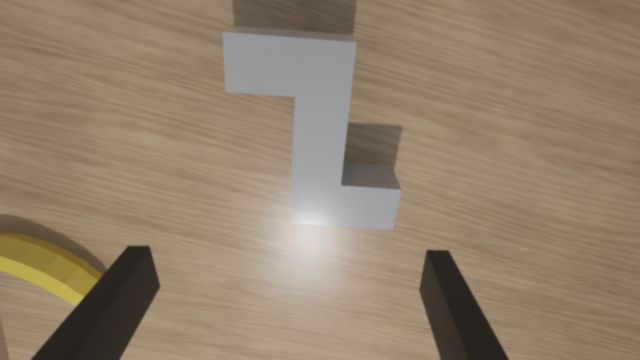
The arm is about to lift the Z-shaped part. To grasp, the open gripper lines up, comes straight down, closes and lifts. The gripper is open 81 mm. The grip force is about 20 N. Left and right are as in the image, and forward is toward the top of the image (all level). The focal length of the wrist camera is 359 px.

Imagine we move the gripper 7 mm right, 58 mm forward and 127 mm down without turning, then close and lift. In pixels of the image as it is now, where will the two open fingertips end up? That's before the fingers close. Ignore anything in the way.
[243, 24] and [393, 26]

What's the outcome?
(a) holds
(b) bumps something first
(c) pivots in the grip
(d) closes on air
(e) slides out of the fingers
b
